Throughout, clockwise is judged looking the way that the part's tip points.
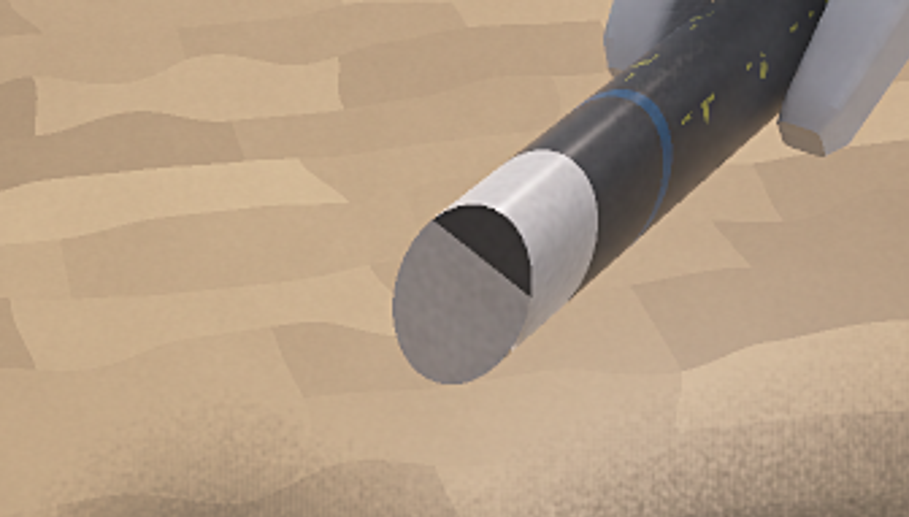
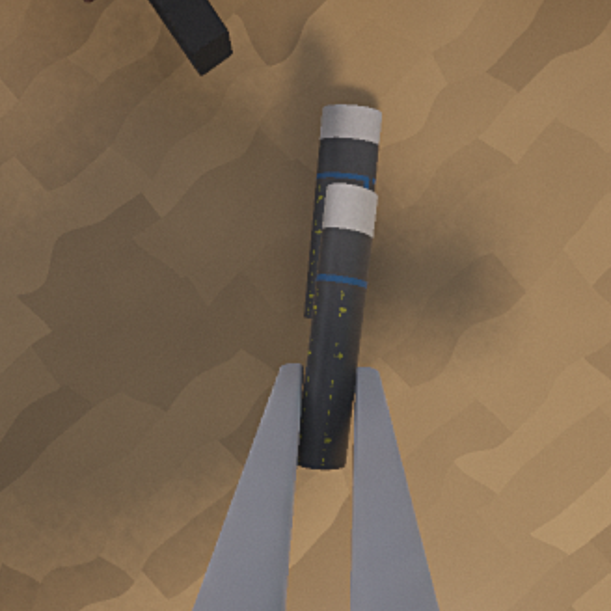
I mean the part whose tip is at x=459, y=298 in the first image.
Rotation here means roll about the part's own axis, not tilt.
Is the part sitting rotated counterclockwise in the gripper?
Yes

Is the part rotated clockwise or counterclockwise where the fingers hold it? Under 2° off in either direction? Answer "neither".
Counterclockwise
